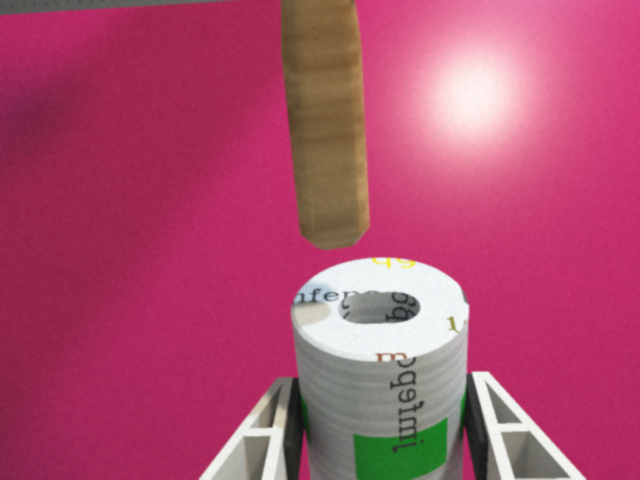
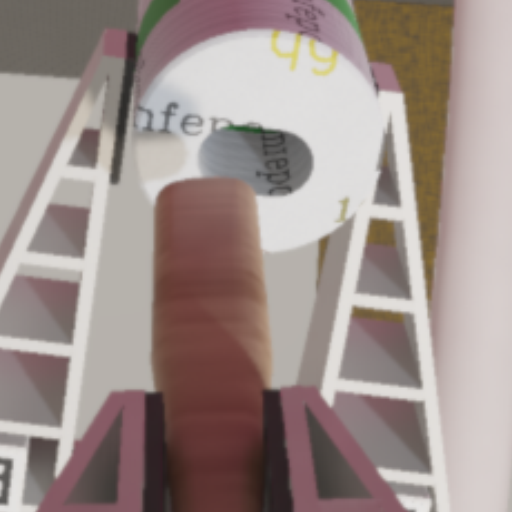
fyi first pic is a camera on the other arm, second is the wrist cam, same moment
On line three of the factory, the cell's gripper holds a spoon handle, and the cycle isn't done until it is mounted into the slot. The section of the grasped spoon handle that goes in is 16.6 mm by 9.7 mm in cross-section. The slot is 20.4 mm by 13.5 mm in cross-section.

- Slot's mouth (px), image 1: (378, 307)
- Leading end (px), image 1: (335, 242)
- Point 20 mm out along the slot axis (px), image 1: (375, 236)
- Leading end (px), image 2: (205, 192)
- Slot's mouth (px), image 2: (255, 161)
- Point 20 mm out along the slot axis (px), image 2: (261, 220)
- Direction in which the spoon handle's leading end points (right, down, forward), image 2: [0.05, -0.45, 0.89]
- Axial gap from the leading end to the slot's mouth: 17 mm
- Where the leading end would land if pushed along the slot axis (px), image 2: (203, 142)
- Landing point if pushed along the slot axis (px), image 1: (340, 303)
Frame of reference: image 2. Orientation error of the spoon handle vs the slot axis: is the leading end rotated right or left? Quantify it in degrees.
0 degrees
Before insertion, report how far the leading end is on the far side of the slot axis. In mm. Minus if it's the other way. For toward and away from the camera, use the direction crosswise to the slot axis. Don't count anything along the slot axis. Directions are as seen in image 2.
-4
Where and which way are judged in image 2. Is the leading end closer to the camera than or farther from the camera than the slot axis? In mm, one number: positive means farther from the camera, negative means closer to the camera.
-4
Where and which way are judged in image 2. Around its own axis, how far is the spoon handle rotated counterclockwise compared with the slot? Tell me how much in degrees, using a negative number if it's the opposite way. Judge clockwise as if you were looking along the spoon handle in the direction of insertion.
11
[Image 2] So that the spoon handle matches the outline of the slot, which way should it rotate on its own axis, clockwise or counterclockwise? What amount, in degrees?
Clockwise, 11 degrees
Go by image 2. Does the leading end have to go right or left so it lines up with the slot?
Right
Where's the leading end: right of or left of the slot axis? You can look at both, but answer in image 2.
Left
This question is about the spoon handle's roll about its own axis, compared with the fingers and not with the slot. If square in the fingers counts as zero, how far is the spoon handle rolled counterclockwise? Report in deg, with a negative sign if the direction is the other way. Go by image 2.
1
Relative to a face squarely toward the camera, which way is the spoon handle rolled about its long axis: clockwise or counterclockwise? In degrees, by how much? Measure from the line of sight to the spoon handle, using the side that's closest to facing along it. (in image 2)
Counterclockwise, 1 degree
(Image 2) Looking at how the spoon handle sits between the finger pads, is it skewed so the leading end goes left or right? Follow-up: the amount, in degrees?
0 degrees
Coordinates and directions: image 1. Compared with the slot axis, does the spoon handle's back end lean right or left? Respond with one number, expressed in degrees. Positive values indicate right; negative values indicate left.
0
